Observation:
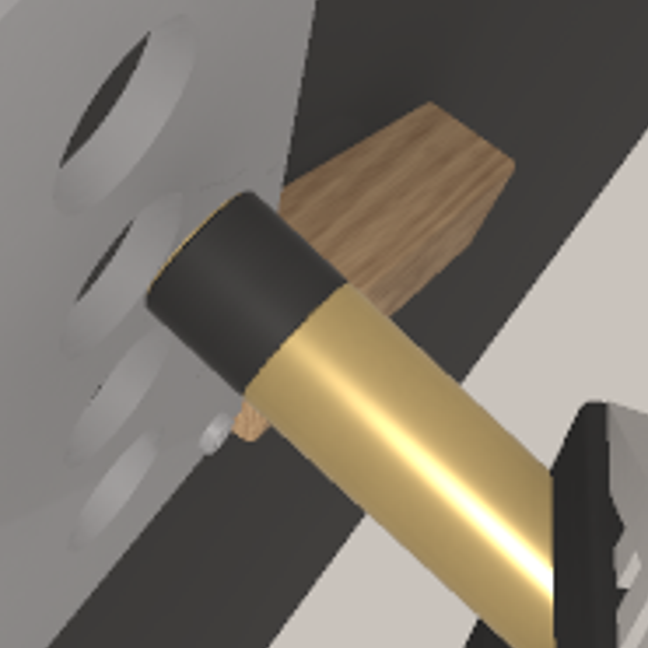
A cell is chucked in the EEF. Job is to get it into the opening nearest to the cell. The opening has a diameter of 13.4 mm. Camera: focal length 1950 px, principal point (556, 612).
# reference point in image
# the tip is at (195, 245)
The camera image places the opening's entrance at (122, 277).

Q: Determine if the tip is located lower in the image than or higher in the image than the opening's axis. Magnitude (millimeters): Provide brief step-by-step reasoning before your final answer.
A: Tip at (195, 245), opening at (122, 277)
Gap along the axis ≈ 2.8 mm
Pushed straight in, it lands at (160, 220)
Its miss has a component of 67.6 px toward the top of the picture
Scale that way ≈ 15.16 px/mm
Offset = 67.6 / 15.16 = 4.5 mm
Answer: 4.5 mm higher
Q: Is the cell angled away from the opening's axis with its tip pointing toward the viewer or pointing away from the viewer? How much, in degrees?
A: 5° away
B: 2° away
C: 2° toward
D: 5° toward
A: D
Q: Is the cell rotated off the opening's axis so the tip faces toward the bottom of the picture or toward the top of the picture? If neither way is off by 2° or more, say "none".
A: Up
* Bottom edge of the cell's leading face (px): (143, 301)
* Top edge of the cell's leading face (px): (247, 189)
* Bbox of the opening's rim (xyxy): [59, 191, 184, 359]
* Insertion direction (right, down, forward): [-0.82, -0.58, -0.01]
